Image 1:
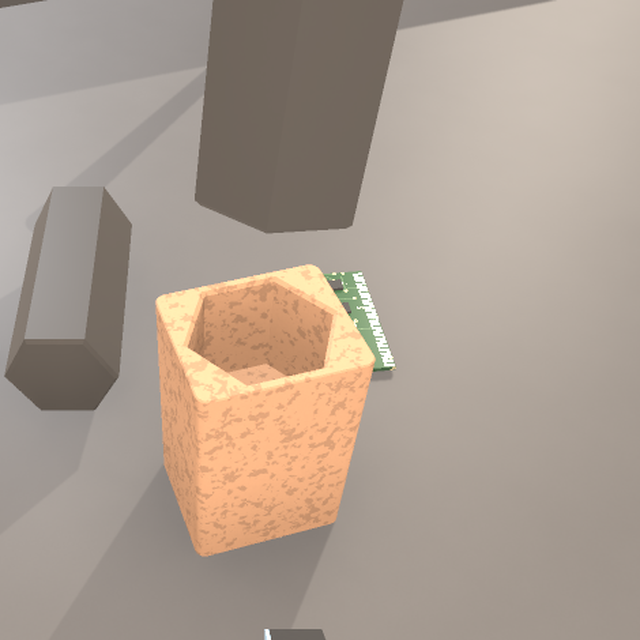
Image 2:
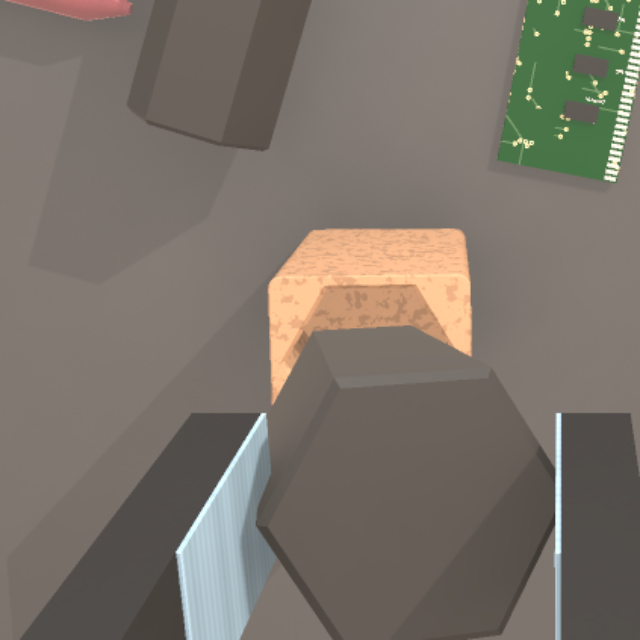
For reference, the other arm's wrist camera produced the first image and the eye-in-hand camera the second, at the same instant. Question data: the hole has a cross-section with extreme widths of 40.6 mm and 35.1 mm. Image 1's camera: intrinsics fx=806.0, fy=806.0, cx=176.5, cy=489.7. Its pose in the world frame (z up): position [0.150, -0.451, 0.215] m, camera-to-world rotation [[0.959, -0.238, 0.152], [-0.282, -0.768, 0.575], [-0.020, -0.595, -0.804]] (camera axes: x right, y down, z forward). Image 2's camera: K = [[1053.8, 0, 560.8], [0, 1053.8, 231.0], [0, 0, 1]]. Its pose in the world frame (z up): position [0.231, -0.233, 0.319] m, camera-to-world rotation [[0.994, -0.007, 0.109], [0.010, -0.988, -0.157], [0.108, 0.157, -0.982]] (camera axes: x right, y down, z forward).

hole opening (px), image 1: [261, 328]
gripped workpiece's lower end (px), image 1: [277, 201]
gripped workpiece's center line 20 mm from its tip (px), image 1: [292, 106]
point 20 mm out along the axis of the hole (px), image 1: [267, 265]
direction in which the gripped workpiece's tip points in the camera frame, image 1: [-0.08, 0.75, 0.66]
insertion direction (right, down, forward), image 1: [0.02, 0.59, 0.80]
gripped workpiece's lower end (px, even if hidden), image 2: [364, 411]
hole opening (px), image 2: [371, 360]
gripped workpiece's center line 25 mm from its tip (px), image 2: [375, 430]
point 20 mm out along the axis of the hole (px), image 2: [365, 386]
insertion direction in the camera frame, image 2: [-0.11, -0.16, 0.98]
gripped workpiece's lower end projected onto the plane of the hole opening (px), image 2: [376, 360]
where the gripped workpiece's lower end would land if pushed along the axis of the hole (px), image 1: [265, 327]

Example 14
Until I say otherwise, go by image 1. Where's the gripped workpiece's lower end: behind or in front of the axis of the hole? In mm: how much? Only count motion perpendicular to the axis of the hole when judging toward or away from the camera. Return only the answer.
0 mm

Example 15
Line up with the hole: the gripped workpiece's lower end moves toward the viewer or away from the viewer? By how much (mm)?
0 mm

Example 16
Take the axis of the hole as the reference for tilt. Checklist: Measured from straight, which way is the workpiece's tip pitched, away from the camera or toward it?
The tip is pitched 13° toward the camera.

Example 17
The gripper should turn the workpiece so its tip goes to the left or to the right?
So the tip goes to the right.

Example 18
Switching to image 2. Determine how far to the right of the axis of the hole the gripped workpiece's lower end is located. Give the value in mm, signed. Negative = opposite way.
1

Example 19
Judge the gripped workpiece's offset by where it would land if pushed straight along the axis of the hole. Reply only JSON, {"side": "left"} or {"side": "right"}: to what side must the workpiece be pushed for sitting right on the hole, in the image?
{"side": "left"}
